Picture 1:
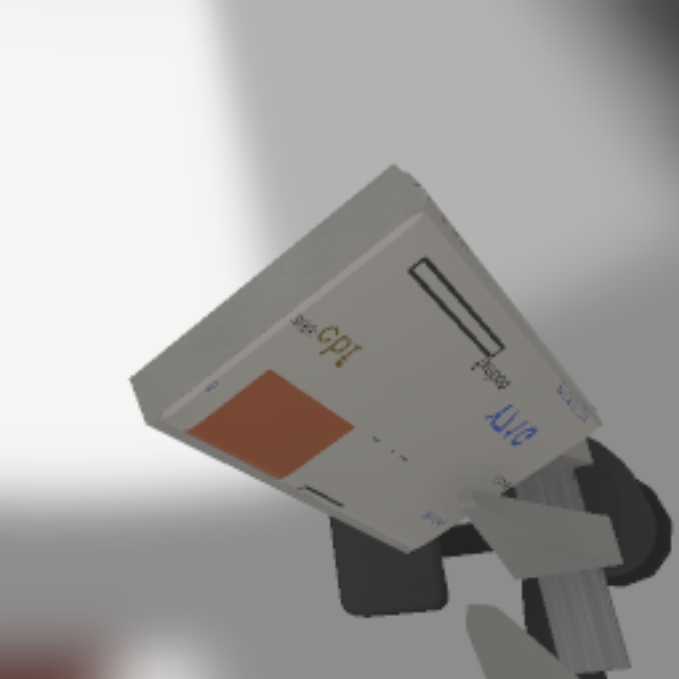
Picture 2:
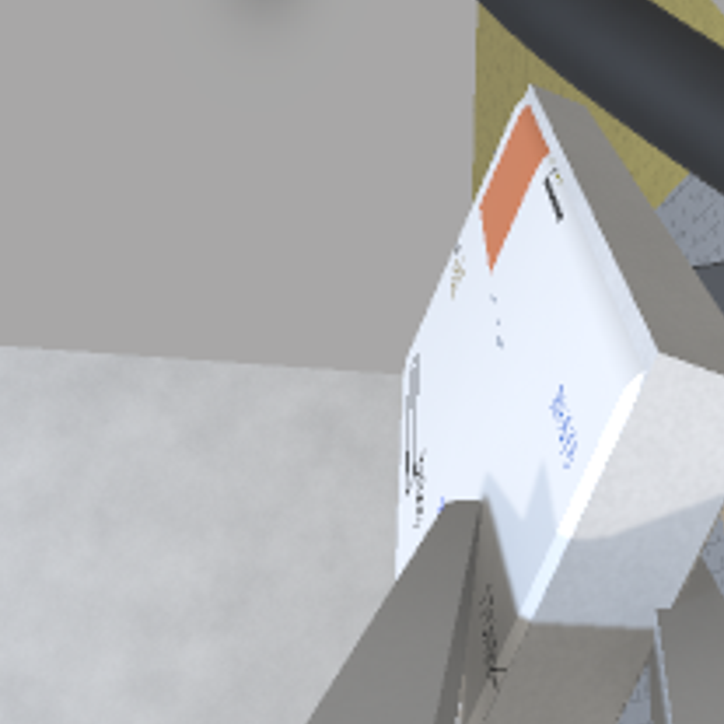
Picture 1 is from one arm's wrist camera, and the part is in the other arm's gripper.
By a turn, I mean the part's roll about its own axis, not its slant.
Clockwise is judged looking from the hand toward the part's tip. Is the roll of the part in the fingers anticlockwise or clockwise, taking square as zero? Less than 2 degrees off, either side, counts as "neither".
clockwise
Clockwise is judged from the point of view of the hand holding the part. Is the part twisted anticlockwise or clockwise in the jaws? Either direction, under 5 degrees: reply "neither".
clockwise
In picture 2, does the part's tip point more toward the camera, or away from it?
away
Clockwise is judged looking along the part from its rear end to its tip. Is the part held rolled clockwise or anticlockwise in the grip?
clockwise
